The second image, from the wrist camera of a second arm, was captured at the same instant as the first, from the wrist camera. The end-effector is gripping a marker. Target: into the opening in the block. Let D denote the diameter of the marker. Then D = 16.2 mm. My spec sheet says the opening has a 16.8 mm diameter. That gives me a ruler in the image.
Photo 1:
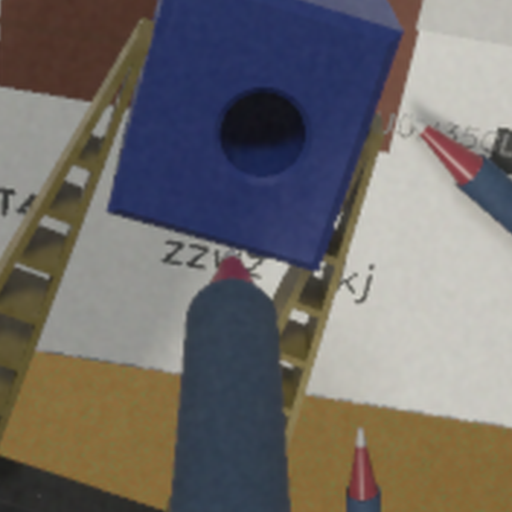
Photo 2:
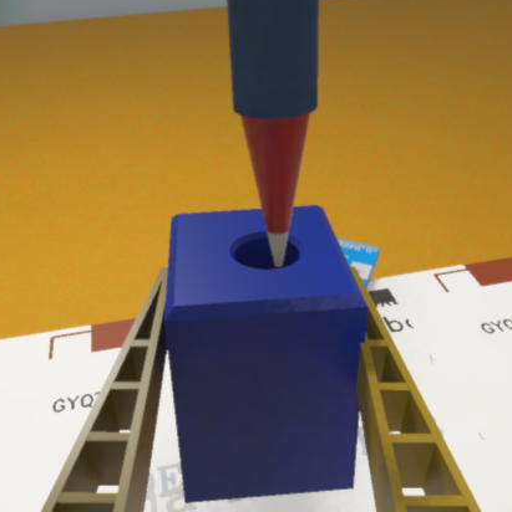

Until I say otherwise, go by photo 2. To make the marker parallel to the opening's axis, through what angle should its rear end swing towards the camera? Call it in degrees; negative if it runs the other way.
0
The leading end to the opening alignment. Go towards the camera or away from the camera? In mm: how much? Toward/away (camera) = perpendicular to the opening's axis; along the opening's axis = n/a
away, 21.2 mm
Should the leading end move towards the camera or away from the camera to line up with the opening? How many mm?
away, 21.2 mm
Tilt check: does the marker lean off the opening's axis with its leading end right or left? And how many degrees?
right, 1 degree
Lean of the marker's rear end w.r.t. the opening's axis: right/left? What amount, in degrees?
left, 1 degree
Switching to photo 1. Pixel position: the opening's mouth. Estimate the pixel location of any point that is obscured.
(262,137)
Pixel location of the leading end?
(232,252)
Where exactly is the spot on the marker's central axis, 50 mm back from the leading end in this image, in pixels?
(231,355)
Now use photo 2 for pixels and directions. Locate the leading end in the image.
(278,264)
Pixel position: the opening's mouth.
(267,249)
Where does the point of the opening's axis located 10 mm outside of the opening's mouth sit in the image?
(266,214)
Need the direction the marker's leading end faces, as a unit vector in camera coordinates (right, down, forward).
[0.05, 0.90, 0.44]
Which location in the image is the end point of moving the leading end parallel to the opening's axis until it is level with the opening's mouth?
(278,296)
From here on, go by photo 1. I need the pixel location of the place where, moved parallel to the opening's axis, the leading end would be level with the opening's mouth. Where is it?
(232,237)
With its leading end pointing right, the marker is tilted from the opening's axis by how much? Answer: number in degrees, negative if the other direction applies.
1
